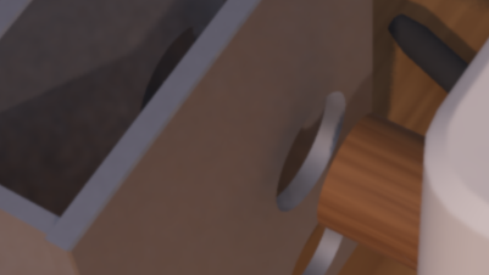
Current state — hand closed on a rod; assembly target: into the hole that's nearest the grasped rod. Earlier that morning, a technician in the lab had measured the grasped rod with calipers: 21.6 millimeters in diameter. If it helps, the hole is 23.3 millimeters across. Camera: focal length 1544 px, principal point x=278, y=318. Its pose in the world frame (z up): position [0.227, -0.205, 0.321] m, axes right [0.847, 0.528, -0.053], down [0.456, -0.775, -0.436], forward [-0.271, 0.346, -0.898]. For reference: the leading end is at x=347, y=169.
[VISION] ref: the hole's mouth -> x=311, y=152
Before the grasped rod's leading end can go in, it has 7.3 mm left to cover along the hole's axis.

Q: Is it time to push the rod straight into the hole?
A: Yes. It's lined up and straight, so push it straight in.

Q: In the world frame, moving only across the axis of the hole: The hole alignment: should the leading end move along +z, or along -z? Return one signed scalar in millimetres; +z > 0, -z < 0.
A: 0.2

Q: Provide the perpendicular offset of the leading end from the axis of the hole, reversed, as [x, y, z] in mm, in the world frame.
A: [0.0, -0.3, 0.2]

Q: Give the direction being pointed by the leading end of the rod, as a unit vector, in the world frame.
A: [-1.00, -0.02, 0.00]

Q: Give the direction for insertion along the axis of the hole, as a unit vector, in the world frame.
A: [-1.00, 0.00, 0.00]

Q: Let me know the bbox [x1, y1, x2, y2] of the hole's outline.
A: [276, 91, 345, 211]

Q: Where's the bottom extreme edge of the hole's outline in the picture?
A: x=282, y=211

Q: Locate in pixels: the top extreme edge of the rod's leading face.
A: x=374, y=113

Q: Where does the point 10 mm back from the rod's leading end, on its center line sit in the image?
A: x=398, y=193

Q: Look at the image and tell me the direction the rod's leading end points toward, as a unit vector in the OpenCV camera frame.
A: [-0.86, -0.44, 0.26]

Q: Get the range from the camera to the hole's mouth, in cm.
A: 27.3 cm

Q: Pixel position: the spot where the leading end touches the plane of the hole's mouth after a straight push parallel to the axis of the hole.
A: x=312, y=151
